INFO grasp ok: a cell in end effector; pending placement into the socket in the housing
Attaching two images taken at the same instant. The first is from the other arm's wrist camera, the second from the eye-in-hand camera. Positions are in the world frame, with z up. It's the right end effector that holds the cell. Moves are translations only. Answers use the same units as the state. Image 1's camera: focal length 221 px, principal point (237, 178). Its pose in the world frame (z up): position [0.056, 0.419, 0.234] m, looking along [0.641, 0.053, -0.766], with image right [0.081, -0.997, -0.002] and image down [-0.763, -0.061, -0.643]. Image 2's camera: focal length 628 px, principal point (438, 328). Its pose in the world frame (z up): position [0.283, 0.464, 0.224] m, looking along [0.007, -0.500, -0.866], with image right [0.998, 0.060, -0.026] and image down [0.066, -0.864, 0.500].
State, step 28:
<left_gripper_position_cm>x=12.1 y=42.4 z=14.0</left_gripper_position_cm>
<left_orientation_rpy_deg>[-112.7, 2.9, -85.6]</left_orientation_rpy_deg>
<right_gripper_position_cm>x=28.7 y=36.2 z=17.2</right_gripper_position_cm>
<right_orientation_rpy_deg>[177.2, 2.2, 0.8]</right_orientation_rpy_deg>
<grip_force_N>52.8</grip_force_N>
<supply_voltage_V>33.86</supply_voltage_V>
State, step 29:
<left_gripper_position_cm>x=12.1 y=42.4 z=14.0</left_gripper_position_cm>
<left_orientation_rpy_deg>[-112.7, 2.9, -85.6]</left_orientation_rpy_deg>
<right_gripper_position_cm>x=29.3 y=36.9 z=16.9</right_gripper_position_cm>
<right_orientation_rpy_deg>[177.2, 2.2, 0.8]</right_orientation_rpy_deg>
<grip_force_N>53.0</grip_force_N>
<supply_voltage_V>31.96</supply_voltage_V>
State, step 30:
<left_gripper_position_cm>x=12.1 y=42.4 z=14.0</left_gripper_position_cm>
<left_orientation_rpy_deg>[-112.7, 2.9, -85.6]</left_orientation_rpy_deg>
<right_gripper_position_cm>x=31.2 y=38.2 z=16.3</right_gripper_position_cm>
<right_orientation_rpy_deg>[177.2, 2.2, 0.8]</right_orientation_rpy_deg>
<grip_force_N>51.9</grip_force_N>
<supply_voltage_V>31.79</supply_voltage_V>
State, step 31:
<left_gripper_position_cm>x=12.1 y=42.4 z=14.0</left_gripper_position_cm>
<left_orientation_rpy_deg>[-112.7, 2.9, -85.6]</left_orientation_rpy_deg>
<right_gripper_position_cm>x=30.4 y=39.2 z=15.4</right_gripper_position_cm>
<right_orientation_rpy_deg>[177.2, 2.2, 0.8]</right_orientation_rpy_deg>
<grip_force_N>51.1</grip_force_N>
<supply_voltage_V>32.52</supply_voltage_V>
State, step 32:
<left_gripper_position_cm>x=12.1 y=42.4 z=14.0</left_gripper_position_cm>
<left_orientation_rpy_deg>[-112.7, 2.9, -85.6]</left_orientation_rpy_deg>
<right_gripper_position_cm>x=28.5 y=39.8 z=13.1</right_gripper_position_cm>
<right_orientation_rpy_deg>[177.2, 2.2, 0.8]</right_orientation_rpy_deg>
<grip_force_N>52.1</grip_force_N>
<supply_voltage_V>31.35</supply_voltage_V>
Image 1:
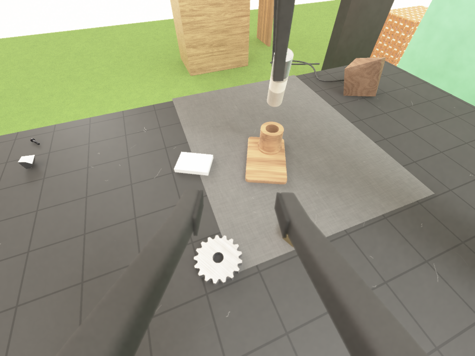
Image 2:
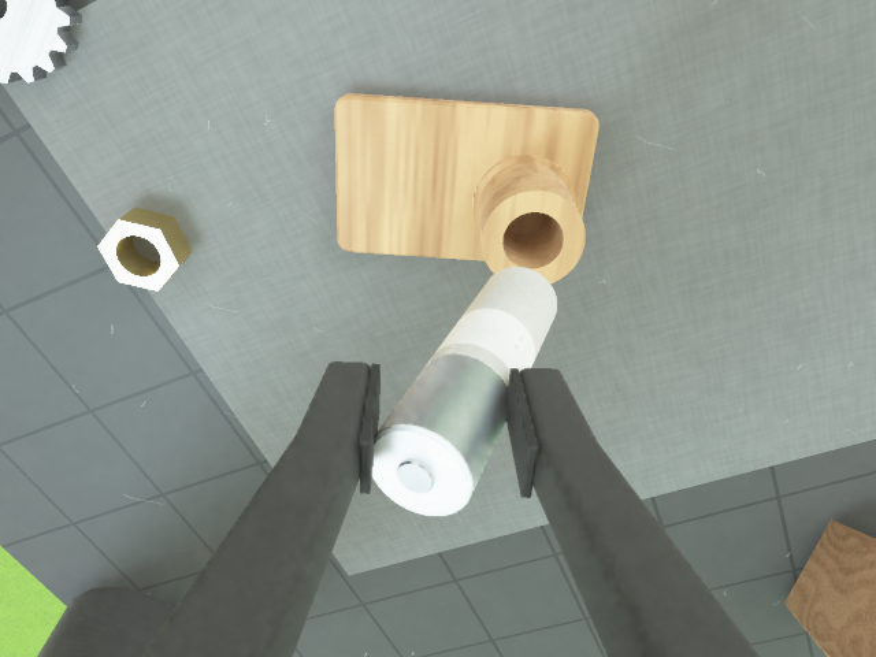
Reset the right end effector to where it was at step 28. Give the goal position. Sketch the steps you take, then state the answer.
Now at x=28.5 y=39.8 z=13.1
Move by x=0.2 y=-3.6 z=4.1
x: 28.5 + 0.2 = 28.7
y: 39.8 - 3.6 = 36.2
z: 13.1 + 4.1 = 17.2
=> x=28.7 y=36.2 z=17.2
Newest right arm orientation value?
[177.2, 2.2, 0.8]
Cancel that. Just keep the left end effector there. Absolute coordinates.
x=12.1 y=42.4 z=14.0
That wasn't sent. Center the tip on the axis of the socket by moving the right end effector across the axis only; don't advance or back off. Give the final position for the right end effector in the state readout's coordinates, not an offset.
x=29.4 y=39.5 z=13.1
